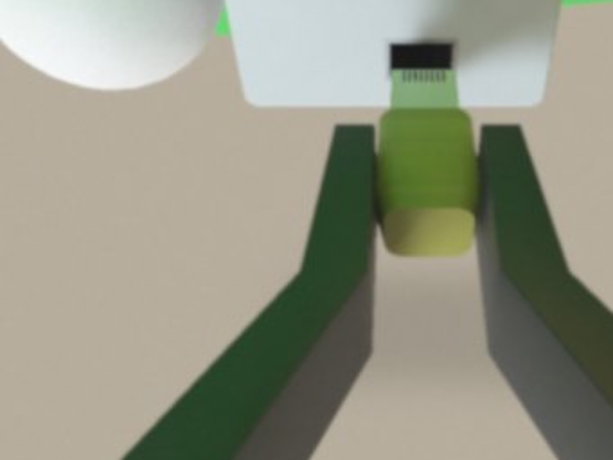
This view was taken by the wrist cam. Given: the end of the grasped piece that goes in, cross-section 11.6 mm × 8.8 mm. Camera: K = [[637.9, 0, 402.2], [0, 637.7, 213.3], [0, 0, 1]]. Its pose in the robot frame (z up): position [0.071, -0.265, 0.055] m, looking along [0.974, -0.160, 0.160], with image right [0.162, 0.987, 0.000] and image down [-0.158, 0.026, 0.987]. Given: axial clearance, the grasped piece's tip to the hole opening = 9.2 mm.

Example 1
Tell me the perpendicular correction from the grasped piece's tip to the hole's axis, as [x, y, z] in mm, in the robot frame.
[0.1, -0.2, 0.2]

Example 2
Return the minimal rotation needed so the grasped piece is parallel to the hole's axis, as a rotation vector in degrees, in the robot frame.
[0, 0, 0]

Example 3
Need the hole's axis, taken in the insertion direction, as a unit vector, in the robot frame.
[0.81, -0.13, -0.58]
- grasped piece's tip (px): [423, 85]
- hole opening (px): [420, 59]
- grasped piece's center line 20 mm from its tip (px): [425, 154]
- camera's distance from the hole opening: 12.7 cm
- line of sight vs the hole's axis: 31°
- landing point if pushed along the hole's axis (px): [422, 58]
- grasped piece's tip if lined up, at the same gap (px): [421, 86]
